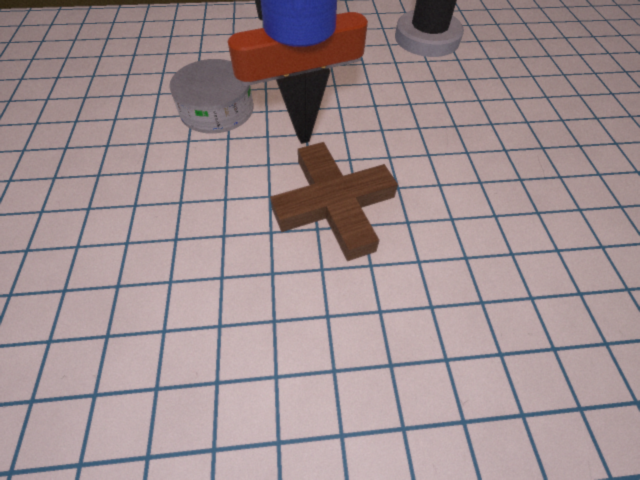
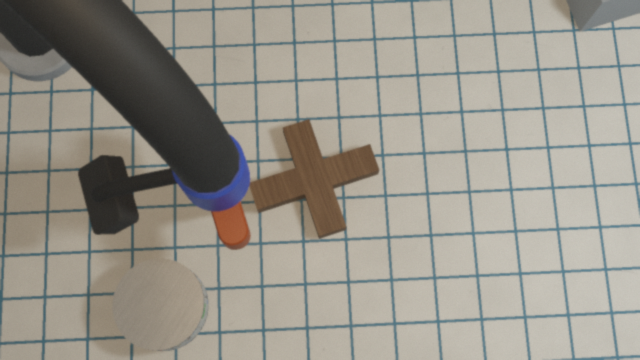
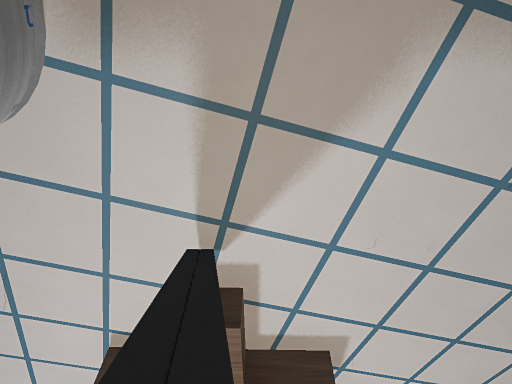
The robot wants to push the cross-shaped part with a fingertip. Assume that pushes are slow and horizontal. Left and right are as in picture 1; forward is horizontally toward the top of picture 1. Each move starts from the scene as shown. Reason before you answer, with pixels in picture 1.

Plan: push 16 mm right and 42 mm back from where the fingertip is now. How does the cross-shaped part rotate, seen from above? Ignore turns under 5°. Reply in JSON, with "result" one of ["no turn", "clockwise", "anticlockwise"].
Center of mass: (334, 197)
Path: (303, 139) to (318, 168)
The line of the push goes through the center of mass.
That leaves almost no lever to turn it.
Answer: {"result": "no turn"}

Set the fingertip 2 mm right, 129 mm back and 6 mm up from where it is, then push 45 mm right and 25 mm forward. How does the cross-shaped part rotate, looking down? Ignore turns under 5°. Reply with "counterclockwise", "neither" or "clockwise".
Center of mass: (334, 197)
Path: (301, 237) to (352, 214)
Looking along the push, its line passes 28 mm right of the center of mass.
Pushing on the right turns it counterclockwise.
Answer: counterclockwise

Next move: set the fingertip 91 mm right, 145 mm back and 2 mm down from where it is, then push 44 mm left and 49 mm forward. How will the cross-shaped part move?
Center of mass: (334, 197)
Path: (404, 259) to (350, 213)
Looking along the push, its line passes 1 mm right of the center of mass.
The fingertip meets that side 69° from head-on, so it slides along it, and the force ends up left of the center of mass.
That turns it clockwise.
Answer: It slides, and turns clockwise by about 10° (seen from above).

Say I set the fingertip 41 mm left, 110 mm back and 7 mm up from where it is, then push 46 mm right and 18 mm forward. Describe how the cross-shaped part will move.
Center of mass: (334, 197)
Path: (254, 218) to (306, 203)
The line of the push goes through the center of mass.
That leaves almost no lever to turn it.
Answer: It slides along with almost no turn.

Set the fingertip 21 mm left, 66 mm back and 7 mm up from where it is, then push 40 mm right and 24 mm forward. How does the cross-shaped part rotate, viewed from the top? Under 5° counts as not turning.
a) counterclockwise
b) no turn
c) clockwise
Center of mass: (334, 197)
Path: (278, 181) to (320, 163)
Looking along the push, its line passes 40 mm left of the center of mass.
Pushing on the left turns it clockwise.
Answer: c

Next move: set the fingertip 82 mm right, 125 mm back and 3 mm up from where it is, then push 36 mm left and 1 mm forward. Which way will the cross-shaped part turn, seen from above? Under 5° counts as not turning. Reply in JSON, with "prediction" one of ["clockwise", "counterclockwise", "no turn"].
Center of mass: (334, 197)
Path: (392, 236) to (352, 235)
Looking along the push, its line passes 43 mm left of the center of mass.
Pushing on the left turns it clockwise.
Answer: {"prediction": "clockwise"}

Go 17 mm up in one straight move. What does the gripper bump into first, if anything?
Path of the gripper's tip: (303, 139) to (302, 126)
Height above the table: 7 mm to 24 mm
Nothing is in the way.
Answer: Nothing

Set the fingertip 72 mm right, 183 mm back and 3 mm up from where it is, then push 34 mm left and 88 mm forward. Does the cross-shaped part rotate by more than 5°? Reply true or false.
Center of mass: (334, 197)
Path: (388, 296) to (341, 208)
Looking along the push, its line passes 1 mm right of the center of mass.
That leaves almost no lever to turn it.
Answer: false
